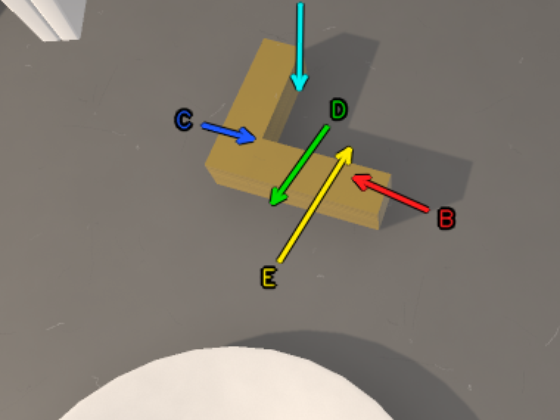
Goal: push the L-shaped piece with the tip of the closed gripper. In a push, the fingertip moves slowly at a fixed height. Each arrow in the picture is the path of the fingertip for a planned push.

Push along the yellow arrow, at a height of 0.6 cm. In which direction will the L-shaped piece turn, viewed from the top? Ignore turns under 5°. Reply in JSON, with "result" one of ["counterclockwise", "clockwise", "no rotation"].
{"result": "counterclockwise"}
